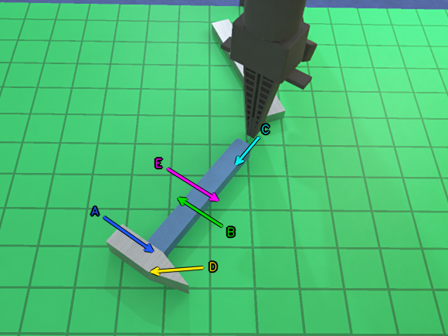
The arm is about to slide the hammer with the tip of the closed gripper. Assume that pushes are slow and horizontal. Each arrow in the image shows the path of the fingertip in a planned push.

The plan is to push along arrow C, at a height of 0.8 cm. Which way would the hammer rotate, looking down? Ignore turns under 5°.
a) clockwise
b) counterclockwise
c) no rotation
c
